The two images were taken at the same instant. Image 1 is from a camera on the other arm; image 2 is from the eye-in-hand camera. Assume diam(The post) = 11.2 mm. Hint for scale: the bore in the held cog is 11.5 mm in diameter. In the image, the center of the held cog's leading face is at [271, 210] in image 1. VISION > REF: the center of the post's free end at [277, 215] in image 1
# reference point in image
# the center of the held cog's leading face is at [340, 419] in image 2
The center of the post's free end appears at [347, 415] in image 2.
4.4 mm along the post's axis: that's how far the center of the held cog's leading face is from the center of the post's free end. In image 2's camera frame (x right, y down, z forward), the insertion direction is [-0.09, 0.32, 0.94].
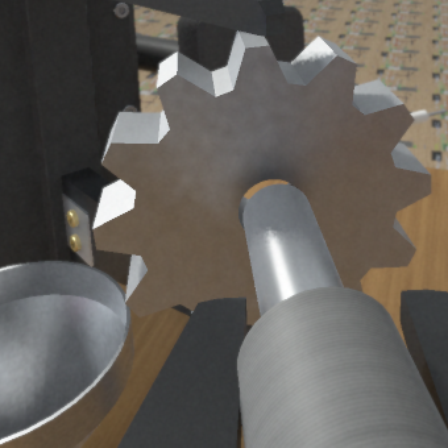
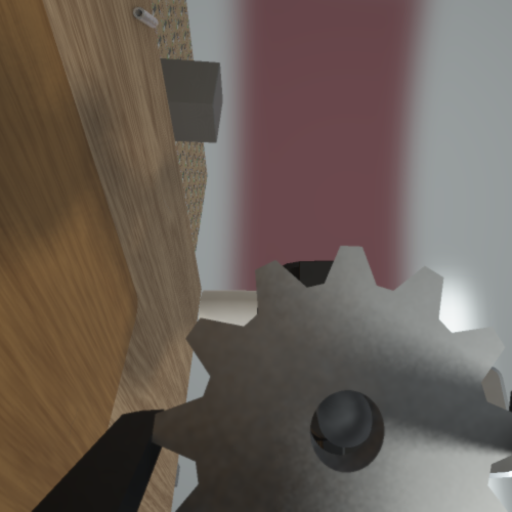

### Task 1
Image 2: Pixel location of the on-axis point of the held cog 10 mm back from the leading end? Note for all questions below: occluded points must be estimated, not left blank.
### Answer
[345, 426]
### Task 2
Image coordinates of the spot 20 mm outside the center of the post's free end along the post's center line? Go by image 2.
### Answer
[358, 429]
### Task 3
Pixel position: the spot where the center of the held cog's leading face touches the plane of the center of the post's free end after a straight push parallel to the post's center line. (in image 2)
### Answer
[339, 417]
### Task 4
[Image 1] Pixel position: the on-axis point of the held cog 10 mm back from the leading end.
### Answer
[264, 183]
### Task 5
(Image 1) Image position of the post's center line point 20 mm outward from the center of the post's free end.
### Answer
[261, 163]
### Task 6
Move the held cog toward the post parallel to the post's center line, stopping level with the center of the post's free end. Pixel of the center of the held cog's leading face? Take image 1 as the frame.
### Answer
[275, 223]
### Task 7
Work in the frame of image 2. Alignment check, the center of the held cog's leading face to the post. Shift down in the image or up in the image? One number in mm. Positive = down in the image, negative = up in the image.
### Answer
-0.3
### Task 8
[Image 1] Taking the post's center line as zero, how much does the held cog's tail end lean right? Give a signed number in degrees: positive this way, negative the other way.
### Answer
0.0
